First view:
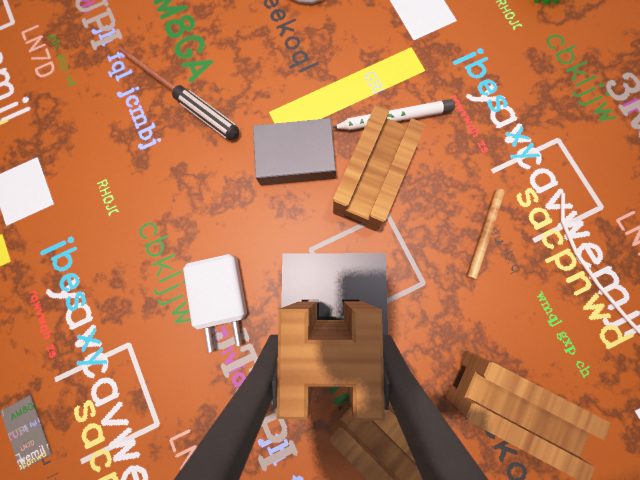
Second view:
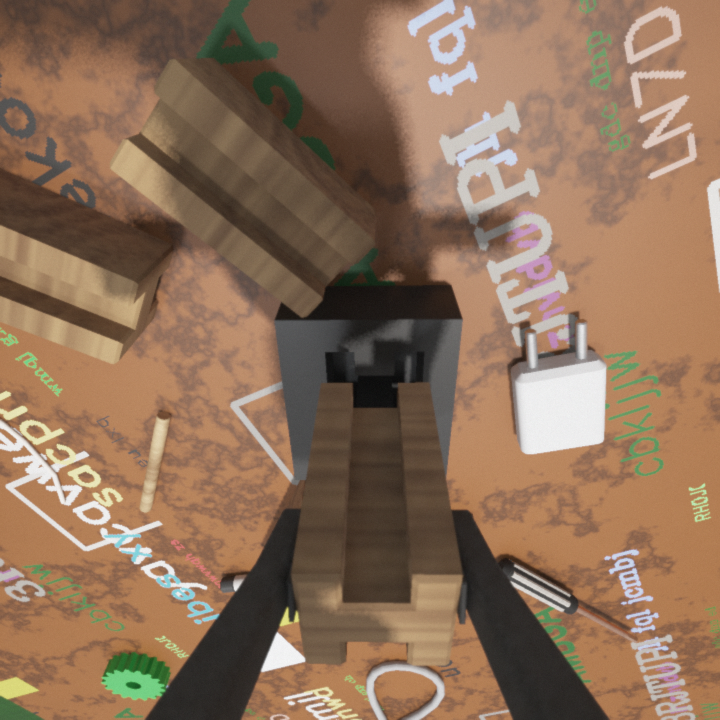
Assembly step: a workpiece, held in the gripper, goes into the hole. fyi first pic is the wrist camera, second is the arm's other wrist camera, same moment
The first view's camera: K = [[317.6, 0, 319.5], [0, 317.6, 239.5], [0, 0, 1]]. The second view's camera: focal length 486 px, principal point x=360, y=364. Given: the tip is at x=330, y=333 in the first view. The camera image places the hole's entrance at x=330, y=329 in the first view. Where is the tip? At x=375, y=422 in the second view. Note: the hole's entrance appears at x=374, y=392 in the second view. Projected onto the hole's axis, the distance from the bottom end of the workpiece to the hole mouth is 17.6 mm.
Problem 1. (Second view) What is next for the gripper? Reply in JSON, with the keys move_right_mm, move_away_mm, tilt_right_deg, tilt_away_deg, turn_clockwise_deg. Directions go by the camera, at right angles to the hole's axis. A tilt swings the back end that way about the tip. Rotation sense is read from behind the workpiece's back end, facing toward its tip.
{"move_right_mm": -0.1, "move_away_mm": 0.0, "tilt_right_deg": 0, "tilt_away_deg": 0, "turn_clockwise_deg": 0}

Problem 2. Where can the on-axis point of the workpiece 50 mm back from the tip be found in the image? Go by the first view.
x=330, y=351

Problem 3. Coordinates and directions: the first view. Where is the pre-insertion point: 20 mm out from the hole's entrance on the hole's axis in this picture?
x=330, y=334

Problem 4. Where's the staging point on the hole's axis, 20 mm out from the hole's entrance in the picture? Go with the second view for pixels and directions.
x=374, y=427

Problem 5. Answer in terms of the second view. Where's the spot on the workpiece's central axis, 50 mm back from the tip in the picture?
x=376, y=549

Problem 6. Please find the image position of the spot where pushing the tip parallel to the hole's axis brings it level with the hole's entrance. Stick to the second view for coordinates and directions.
x=375, y=392

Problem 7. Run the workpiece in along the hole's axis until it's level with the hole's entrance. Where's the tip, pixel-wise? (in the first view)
x=330, y=329

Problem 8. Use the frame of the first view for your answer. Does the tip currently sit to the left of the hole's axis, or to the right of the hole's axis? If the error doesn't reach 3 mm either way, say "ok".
ok
